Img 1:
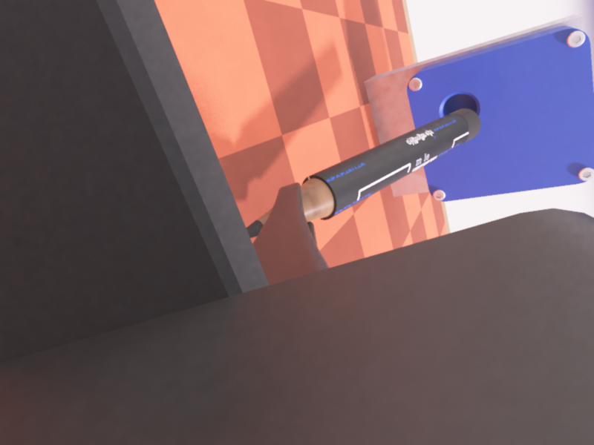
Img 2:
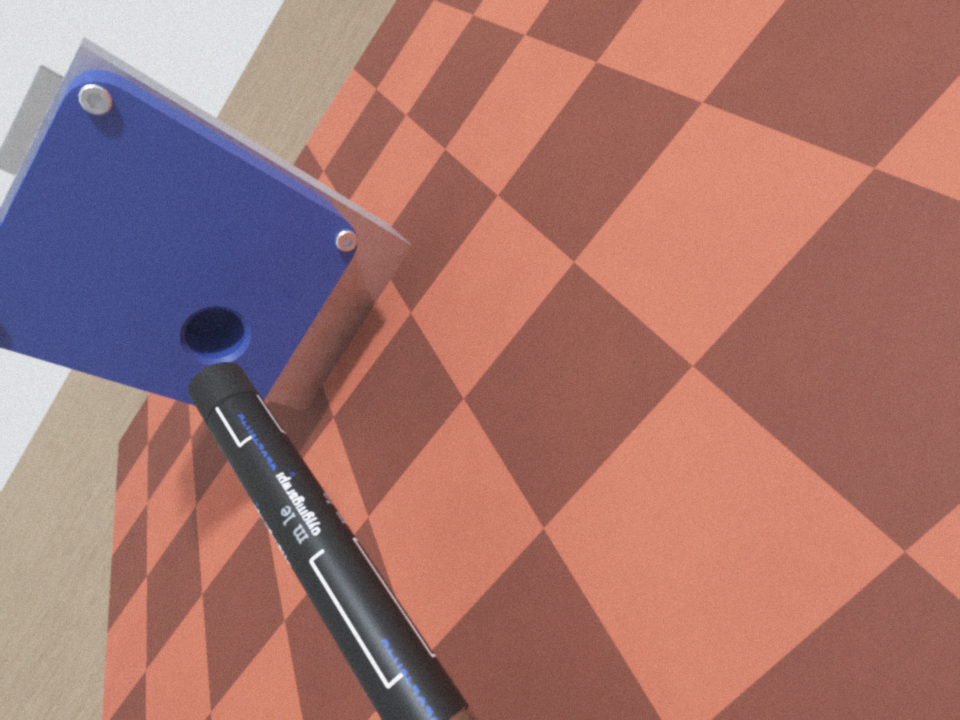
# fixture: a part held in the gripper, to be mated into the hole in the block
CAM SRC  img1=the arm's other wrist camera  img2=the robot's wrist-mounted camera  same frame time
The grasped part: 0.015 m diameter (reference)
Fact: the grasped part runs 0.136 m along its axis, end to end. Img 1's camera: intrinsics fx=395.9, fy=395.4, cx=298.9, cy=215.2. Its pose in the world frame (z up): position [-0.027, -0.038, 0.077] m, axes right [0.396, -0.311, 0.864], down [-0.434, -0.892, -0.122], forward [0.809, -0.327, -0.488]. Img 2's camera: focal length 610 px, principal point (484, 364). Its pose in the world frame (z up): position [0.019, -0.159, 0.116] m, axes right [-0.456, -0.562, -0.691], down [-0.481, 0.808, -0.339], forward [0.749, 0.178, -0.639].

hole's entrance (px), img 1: (459, 110)
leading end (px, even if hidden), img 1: (465, 124)
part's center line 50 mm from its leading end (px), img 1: (409, 152)
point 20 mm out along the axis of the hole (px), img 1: (456, 119)
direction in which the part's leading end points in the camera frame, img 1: [0.70, -0.37, 0.61]
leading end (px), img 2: (215, 380)
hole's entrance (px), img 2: (216, 336)
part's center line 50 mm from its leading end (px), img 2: (304, 521)
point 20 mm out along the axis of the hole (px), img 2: (225, 367)
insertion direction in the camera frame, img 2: [-0.46, -0.48, 0.75]
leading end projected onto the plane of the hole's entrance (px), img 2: (202, 329)
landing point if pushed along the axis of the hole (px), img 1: (468, 109)
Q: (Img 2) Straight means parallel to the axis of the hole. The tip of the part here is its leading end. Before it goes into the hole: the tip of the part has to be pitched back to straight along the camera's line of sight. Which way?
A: Away from the lens
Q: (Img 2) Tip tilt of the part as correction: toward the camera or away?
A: As correction, the tip should be tilted 17° away from the camera.
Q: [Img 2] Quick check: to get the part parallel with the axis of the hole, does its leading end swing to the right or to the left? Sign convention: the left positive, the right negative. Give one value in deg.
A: -13
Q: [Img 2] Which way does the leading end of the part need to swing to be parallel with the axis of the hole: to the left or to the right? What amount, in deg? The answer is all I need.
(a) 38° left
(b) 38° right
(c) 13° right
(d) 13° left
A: c
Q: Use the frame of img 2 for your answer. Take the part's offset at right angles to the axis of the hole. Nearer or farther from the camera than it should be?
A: nearer
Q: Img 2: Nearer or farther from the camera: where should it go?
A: farther
